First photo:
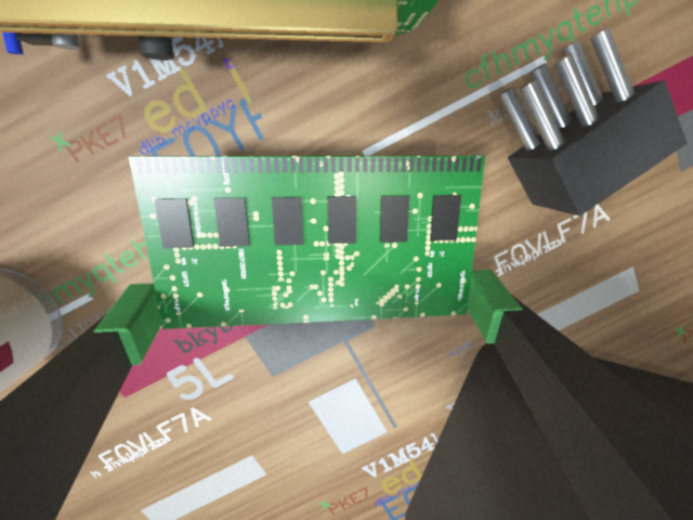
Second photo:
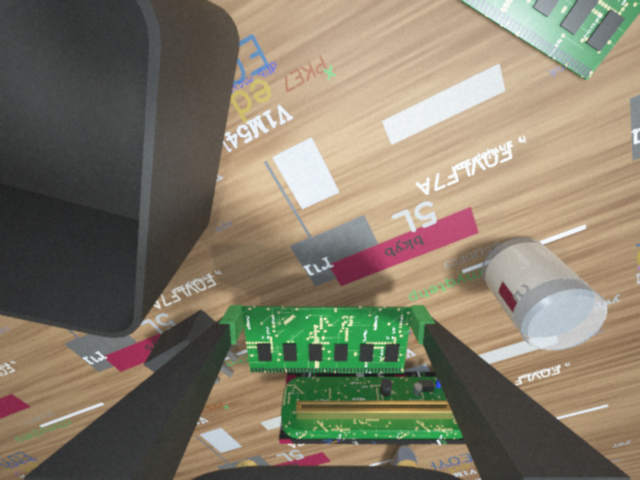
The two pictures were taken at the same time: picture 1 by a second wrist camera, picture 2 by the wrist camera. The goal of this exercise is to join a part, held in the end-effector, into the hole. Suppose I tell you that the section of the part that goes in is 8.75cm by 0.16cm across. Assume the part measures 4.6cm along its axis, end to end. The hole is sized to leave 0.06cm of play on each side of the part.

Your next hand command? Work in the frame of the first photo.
Tilt the part's tail end 3° towards the camera, pivoting on its leading end. Shift the part 2.89 cm left. Then slide it straight in.
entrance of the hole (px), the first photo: (175, 32)
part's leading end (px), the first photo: (316, 155)
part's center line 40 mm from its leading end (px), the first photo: (320, 300)
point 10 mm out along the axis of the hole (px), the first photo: (182, 83)
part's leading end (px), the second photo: (326, 371)
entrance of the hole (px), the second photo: (374, 406)
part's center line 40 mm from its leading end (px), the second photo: (327, 317)
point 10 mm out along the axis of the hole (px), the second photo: (375, 395)
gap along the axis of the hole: 2.53 cm
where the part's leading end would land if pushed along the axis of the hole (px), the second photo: (326, 399)
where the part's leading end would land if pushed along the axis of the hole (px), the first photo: (312, 41)
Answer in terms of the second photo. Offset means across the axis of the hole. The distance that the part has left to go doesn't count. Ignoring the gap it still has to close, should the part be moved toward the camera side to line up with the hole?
Yes
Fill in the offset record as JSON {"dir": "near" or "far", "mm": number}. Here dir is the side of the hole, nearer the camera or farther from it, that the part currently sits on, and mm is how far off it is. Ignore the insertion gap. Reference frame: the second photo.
{"dir": "far", "mm": 0.9}
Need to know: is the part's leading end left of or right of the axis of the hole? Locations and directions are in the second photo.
left
